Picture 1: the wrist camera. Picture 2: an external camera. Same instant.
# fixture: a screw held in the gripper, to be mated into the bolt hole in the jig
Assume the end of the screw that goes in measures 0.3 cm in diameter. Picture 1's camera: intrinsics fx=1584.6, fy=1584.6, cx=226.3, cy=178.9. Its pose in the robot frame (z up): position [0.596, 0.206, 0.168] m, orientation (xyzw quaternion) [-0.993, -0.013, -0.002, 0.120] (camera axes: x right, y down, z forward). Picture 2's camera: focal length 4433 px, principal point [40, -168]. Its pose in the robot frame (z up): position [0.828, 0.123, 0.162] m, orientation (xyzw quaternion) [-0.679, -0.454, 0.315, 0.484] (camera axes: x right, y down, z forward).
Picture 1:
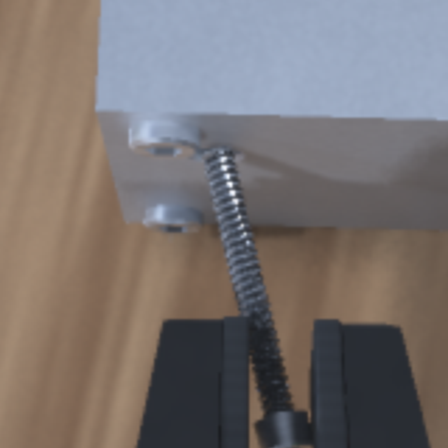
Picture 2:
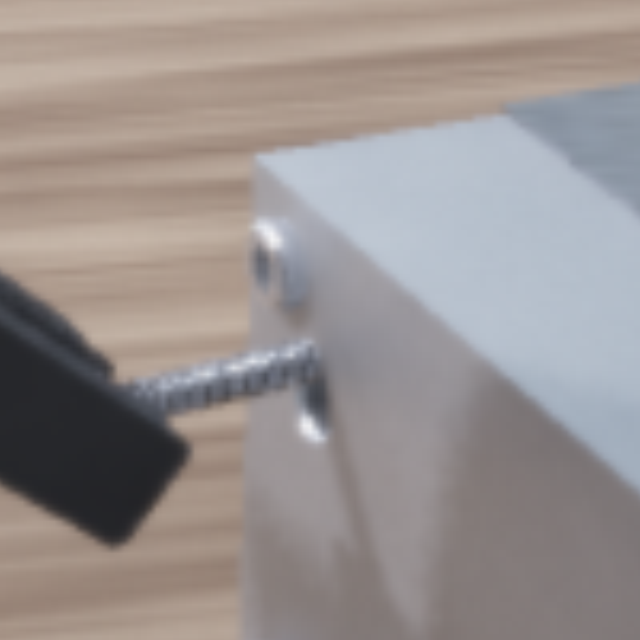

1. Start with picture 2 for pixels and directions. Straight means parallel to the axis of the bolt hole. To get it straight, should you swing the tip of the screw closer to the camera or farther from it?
closer

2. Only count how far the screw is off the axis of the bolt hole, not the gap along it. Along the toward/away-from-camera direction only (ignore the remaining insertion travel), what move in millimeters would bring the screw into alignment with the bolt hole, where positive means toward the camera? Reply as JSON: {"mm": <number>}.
{"mm": -2}

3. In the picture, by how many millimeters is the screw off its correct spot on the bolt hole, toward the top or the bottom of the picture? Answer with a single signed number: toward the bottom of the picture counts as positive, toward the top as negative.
-3 mm

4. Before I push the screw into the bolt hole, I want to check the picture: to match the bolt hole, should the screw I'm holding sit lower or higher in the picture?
lower
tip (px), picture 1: [216, 152]
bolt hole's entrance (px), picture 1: [215, 155]
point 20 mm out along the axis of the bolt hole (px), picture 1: [209, 377]
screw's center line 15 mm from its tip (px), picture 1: [255, 313]
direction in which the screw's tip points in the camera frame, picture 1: [-0.22, -0.92, 0.31]
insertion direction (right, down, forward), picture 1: [0.03, -0.97, 0.24]
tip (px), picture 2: [308, 360]
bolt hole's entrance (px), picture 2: [312, 401]
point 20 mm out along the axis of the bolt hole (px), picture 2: [30, 453]
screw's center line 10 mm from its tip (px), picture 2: [189, 389]
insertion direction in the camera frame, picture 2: [0.92, -0.12, 0.37]
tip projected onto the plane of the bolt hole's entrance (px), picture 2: [314, 359]
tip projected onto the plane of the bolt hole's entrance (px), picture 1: [217, 146]

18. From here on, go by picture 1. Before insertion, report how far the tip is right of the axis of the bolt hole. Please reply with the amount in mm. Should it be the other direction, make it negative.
0

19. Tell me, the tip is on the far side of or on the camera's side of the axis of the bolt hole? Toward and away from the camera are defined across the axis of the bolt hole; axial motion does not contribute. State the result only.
camera's side

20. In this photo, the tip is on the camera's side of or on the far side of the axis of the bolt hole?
camera's side
